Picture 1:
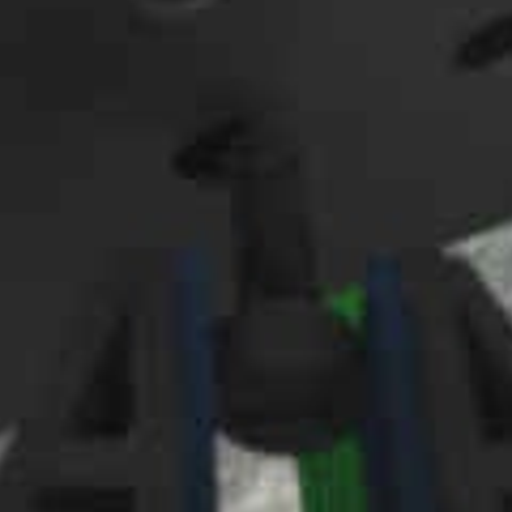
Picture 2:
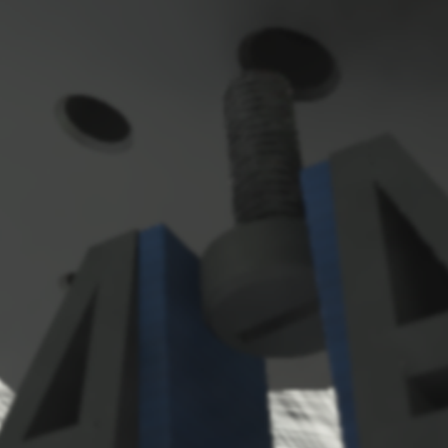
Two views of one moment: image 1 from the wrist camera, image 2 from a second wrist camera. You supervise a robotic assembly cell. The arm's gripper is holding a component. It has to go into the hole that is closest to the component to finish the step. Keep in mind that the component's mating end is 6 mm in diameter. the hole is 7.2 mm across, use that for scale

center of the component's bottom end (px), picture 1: (265,148)
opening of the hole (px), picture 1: (217,158)
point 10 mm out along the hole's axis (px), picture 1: (268,273)
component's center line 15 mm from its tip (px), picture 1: (280,319)
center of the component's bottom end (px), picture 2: (256,91)
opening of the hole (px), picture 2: (287,65)
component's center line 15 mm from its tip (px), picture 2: (274,236)
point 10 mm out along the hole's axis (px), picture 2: (253,156)
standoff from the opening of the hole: 1.1 mm
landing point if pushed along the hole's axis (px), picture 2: (260,82)
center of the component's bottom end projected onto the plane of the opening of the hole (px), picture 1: (259,136)
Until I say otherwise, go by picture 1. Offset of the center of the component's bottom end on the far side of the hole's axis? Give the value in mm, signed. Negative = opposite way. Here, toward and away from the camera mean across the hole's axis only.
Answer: -0.3
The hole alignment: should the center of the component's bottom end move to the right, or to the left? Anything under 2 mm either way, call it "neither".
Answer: left
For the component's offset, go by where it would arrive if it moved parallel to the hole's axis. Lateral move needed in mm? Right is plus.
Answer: -3.7 mm
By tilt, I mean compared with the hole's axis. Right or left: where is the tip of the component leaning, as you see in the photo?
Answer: right
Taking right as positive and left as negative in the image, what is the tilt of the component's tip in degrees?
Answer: 16.3°
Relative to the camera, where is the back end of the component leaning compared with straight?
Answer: Toward the camera
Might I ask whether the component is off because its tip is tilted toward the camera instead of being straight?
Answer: No
